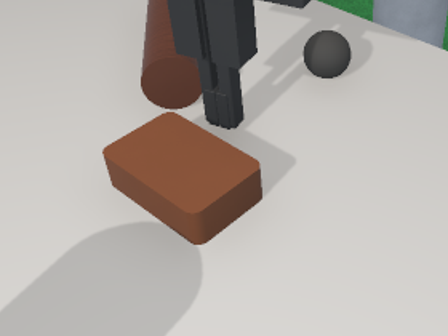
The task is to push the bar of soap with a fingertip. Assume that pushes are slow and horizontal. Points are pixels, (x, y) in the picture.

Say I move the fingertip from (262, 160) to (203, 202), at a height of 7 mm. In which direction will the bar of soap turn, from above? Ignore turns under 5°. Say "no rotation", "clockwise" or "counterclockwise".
clockwise
